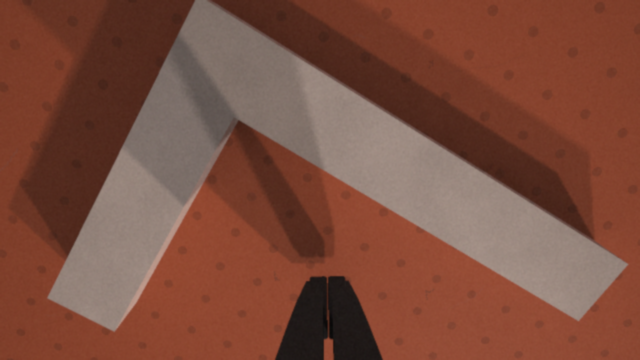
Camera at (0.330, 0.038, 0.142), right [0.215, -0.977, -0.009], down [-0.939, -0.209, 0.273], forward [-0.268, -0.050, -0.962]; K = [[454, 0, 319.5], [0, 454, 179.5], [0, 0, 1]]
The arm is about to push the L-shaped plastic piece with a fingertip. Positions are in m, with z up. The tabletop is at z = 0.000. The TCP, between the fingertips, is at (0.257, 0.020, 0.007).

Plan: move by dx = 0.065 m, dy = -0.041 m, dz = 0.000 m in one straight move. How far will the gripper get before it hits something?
About 0.030 m

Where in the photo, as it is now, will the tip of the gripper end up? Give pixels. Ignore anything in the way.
(509, 122)
